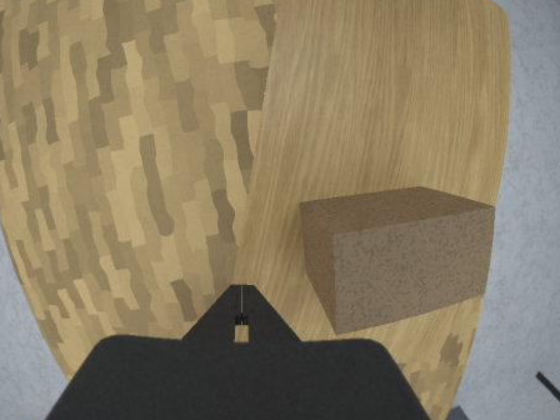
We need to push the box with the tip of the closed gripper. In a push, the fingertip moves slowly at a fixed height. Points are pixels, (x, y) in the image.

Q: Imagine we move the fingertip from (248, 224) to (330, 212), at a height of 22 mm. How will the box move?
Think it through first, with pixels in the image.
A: In the image, it goes mostly right.
The center of mass is at (391, 245). Projected to the push's height, it's at (378, 236).
The push's line passes above the center of mass.
Pushing right, above the center of mass, turns it clockwise.
Answer: It slides, and turns clockwise by about 15° (seen from above).
